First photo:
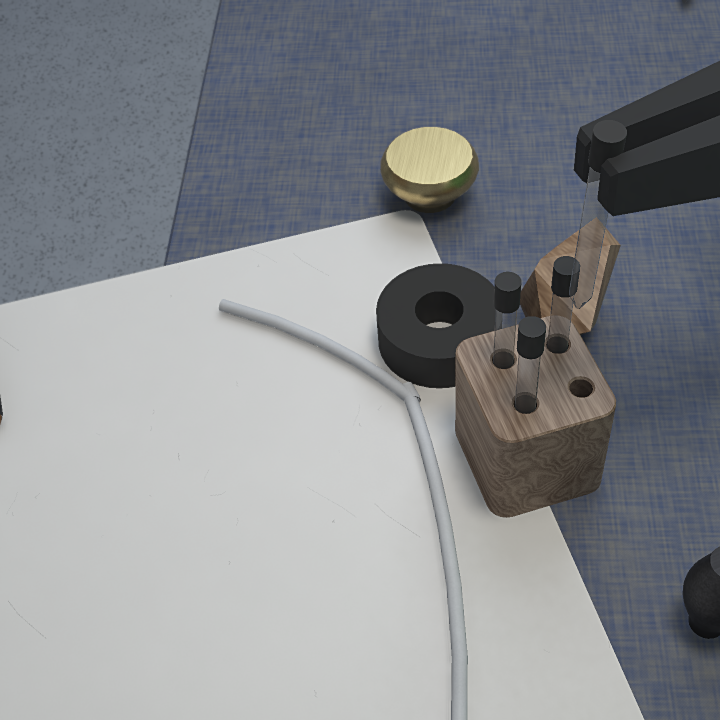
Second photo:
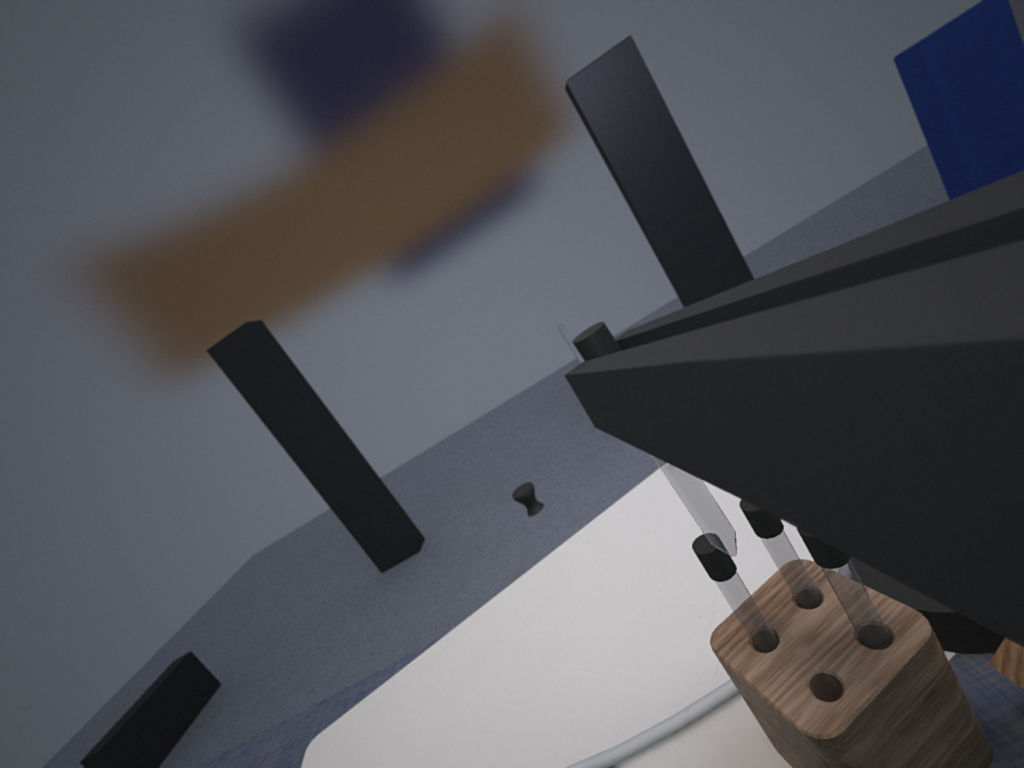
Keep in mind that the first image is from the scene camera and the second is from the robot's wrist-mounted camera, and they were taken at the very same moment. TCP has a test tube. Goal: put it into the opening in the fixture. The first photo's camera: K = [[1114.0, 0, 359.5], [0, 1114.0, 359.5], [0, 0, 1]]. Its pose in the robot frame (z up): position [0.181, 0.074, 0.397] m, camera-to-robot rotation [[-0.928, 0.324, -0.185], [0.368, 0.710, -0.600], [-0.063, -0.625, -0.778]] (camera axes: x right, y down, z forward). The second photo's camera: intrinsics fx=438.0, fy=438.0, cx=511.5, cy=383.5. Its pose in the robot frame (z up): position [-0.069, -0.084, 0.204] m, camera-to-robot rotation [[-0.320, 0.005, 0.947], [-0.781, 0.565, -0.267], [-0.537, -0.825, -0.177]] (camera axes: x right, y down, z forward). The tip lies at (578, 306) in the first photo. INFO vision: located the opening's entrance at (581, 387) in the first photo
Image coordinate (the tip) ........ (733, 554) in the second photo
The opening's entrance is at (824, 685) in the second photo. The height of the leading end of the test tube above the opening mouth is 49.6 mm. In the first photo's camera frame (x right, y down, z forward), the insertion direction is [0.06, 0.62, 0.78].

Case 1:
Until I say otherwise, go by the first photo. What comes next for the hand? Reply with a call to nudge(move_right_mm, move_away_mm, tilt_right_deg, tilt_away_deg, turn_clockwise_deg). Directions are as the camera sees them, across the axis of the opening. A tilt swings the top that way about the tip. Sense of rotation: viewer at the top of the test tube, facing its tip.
nudge(5.1, 3.9, -2, 2, 0)
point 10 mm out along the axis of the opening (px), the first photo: (583, 370)
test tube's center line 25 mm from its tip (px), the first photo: (586, 258)
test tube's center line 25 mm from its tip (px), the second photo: (692, 490)
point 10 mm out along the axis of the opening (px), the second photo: (810, 661)
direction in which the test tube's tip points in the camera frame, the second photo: [0.57, 0.80, 0.19]
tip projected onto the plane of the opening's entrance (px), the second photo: (803, 672)
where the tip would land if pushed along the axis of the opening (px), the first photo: (566, 393)

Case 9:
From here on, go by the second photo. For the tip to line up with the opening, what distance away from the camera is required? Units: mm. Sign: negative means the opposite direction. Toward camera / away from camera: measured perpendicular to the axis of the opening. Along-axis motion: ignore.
-5.4

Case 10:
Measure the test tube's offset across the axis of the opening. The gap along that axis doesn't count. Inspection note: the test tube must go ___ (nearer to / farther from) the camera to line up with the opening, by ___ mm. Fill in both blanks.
Nearer to, 5.4 mm

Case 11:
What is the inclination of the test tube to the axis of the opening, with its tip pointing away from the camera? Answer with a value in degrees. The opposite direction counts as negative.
1

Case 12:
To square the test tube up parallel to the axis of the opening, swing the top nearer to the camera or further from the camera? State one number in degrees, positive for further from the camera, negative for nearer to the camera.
1
